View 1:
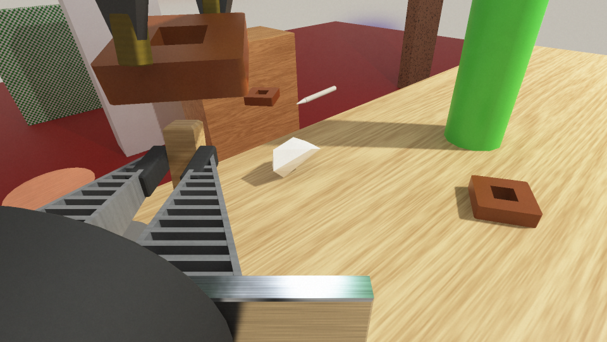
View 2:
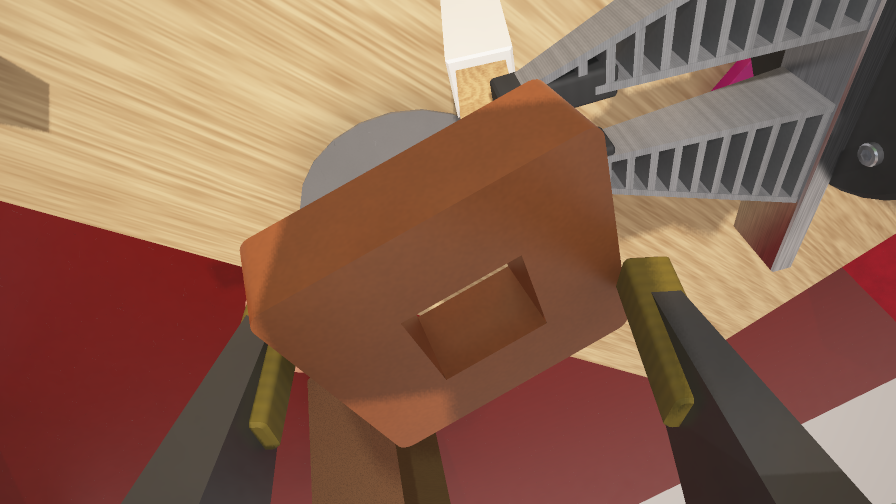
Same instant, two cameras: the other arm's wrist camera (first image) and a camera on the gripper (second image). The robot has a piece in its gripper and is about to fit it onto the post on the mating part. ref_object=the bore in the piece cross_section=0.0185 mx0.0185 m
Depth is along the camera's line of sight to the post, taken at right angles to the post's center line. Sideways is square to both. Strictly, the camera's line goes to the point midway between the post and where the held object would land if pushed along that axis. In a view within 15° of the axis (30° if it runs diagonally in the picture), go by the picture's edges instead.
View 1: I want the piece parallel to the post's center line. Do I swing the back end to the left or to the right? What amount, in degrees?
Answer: right, 7°
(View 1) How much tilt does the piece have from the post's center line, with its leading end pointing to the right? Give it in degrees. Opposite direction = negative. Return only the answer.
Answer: 7
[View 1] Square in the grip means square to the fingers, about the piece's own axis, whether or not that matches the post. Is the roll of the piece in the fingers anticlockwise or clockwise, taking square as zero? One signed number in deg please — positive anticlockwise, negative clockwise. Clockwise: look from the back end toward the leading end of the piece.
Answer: 18
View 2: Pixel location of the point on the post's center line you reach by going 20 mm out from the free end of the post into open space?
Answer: (514, 263)
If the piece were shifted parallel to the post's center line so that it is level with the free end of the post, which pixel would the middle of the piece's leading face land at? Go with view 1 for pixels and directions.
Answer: (195, 115)
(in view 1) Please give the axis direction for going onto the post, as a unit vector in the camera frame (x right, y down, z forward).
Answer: [0.00, 0.92, 0.40]
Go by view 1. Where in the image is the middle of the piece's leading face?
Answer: (189, 70)
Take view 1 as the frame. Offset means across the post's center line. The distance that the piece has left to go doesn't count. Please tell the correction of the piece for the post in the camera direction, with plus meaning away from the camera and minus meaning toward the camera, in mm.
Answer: -10 mm
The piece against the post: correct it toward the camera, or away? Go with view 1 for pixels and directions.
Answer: toward the camera
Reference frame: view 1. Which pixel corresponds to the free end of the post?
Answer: (183, 122)
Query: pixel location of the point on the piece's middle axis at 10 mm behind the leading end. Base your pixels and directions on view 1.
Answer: (182, 45)
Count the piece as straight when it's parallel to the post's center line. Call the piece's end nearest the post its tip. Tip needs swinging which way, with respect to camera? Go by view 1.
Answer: Toward the camera.
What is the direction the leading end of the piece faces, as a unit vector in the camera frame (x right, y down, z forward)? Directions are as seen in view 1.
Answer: [0.00, 0.73, 0.68]
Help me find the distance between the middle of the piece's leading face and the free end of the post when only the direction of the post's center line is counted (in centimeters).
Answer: 1.8 cm
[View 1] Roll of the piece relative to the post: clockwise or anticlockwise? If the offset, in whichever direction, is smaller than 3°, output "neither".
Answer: anticlockwise
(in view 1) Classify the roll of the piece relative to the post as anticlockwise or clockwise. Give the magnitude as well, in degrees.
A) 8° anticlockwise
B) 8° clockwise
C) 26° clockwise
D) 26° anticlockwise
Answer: A
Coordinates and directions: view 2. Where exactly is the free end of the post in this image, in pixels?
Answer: (500, 183)
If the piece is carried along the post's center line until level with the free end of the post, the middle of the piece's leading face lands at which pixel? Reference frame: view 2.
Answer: (442, 189)
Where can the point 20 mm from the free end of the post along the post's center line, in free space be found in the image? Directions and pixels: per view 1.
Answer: (174, 69)
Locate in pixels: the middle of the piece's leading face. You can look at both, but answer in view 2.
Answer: (446, 261)
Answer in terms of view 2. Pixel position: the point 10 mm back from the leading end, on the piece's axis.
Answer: (470, 304)
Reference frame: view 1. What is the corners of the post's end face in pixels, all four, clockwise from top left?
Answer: (166, 126), (175, 119), (198, 119), (190, 126)
